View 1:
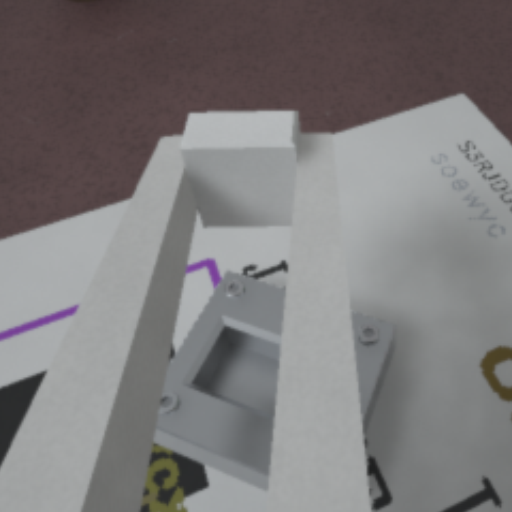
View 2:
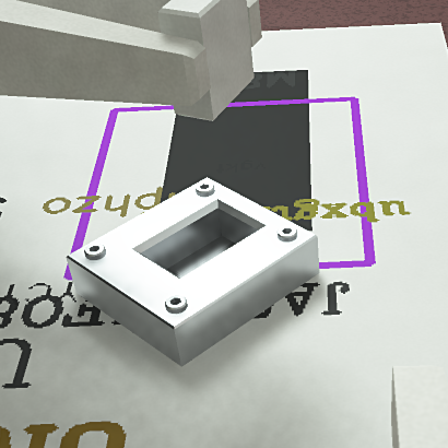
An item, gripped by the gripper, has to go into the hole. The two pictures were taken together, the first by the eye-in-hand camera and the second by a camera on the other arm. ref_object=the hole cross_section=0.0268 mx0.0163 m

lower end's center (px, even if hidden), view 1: (256, 210)
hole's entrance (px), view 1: (256, 368)
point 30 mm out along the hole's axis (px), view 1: (237, 300)
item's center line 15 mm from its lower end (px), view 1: (246, 158)
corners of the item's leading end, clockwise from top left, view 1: (214, 196), (303, 194), (301, 225), (207, 227)
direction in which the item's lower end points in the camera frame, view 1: [0.03, 0.72, 0.70]
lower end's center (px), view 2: (215, 97)
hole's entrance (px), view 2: (199, 236)
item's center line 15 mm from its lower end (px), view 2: (206, 30)
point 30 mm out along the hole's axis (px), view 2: (182, 132)
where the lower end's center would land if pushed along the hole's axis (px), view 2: (236, 255)
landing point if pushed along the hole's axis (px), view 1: (278, 320)
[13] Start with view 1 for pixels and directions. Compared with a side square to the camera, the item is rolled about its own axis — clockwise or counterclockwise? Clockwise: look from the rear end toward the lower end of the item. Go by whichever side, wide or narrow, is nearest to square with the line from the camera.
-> clockwise
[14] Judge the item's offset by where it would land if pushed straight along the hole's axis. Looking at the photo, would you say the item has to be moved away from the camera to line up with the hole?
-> No
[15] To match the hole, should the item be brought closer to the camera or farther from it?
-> Closer
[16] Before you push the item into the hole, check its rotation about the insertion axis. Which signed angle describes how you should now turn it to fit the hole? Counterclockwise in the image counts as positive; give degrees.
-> -21.1°
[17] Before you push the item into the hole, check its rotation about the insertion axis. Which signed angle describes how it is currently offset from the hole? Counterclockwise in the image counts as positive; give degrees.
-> +21.1°
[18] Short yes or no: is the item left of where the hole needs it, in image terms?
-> No
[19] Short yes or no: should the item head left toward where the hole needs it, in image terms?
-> Yes
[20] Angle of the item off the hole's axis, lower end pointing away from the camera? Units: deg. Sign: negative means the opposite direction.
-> 0.0
